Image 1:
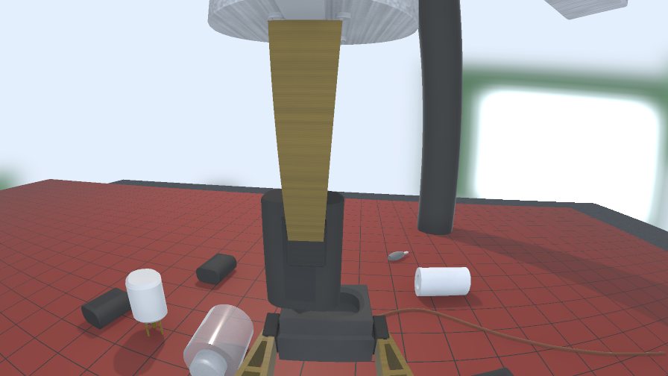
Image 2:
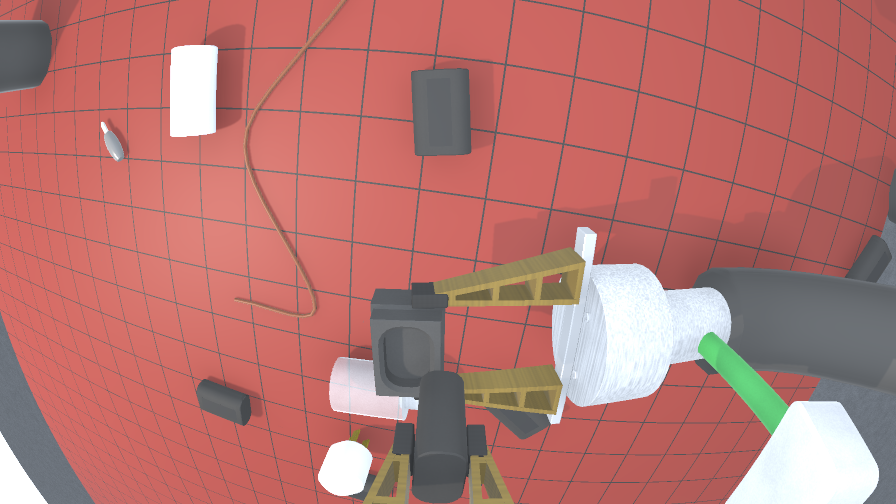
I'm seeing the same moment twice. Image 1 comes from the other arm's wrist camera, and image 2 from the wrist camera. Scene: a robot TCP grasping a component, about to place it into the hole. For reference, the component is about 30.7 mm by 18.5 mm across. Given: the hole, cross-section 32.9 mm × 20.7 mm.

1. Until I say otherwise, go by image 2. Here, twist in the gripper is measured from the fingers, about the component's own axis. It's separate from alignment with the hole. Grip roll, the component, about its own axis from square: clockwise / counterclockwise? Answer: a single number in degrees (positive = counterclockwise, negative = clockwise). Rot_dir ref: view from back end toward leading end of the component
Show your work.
Across its leading end, its midline runs from (420, 395) to (460, 398)
Square in the fingers, that would run from (420, 397) to (460, 397)
So it's rolled about 4° clockwise
=> -4

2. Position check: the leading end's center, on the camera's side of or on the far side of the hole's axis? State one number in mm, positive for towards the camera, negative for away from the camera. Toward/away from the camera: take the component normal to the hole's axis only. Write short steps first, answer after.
Image 2: leading end at (440, 397), hole at (406, 361)
Image 1: leading end at (304, 297), hole at (326, 300)
Let g be the gap along the axis, d the offset away from image 2's camera, and s the offset to the right in image 2
s ≈ 16.0 mm
In image 2 it looks 13.5 mm out along the axis: 0.6 g + 0.8 d - 0.06 s = 13.5
In image 1 it looks 0.9 mm out along the axis: 0.8 g + 0.04 d - 0.59 s = 0.9
Solving: g = 12.5 mm, d = 8.7 mm
=> -8.7

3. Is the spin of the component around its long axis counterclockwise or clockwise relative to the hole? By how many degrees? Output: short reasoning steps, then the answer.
Across its leading end, its midline runs from (420, 395) to (460, 398)
Matched to the hole, that would run from (420, 397) to (460, 397)
So it's rolled about 4° clockwise
=> 4 degrees clockwise

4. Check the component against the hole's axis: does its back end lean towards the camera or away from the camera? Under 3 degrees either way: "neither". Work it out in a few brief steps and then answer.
If it were straight, the component would be seen about 41° from end-on
It's seen about 41° from end-on
Its back end leans 41 - 41 = 0°
=> neither

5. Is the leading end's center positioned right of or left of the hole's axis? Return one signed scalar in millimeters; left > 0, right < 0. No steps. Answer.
-16.0

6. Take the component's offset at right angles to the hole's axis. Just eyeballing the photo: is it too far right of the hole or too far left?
It's too far right.

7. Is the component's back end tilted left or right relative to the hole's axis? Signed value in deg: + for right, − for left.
0
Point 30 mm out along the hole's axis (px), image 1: (327, 246)
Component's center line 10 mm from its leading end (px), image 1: (303, 278)
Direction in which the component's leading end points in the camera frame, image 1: [-0.03, 0.96, 0.26]
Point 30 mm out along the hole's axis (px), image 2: (400, 406)
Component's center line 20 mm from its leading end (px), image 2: (439, 430)
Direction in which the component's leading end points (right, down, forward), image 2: [-0.01, -0.35, 0.94]
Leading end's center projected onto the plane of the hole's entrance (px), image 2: (440, 379)
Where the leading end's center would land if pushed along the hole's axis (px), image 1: (304, 319)

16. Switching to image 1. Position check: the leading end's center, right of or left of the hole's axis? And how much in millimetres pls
10.3 mm left

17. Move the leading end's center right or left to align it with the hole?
Right
